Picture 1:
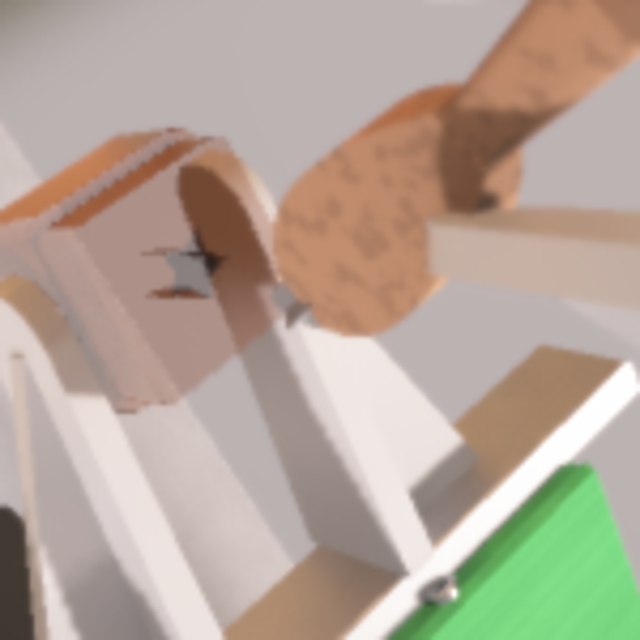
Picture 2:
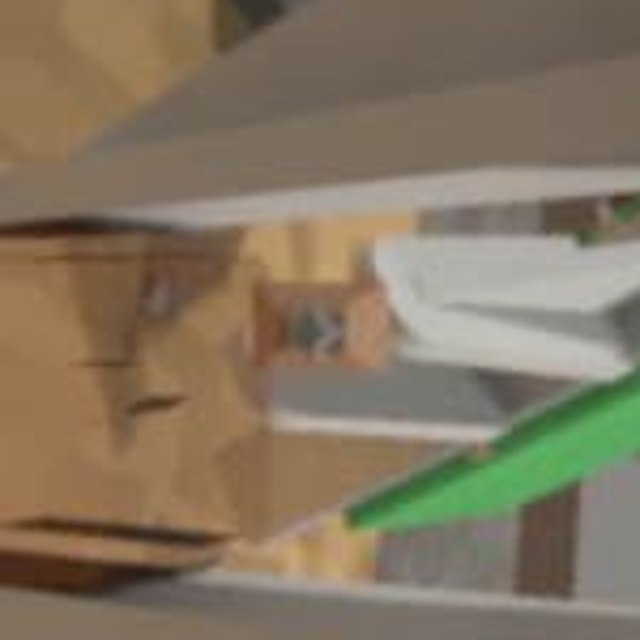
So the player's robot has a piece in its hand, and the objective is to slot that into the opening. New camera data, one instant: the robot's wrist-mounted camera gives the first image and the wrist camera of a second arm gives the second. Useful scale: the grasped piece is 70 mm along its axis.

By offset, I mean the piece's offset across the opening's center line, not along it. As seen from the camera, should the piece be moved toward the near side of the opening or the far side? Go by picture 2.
far
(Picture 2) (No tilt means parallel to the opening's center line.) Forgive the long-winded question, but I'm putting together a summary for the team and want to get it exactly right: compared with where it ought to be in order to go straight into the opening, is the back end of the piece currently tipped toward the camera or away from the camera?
Away
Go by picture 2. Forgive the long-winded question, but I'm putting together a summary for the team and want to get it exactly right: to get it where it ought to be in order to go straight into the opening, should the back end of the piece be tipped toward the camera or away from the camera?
Toward
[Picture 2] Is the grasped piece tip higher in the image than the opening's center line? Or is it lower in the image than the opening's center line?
higher
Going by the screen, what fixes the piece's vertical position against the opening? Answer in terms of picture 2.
Bring it lower
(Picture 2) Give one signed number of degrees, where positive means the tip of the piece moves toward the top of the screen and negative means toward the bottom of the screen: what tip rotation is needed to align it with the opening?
3
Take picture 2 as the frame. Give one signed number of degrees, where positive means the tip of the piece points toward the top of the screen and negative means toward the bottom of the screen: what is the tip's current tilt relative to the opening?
-3
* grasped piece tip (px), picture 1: (294, 311)
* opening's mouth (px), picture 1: (194, 267)
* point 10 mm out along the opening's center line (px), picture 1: (240, 267)
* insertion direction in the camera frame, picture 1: [-0.66, 0.13, 0.74]
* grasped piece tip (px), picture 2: (307, 333)
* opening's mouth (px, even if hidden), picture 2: (149, 392)
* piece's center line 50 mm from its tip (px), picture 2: (328, 320)
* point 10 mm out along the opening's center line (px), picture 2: (210, 388)
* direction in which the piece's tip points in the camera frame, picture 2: [-0.22, 0.02, -0.98]
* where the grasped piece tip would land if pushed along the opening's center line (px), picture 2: (170, 337)
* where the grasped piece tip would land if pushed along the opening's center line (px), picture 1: (171, 306)
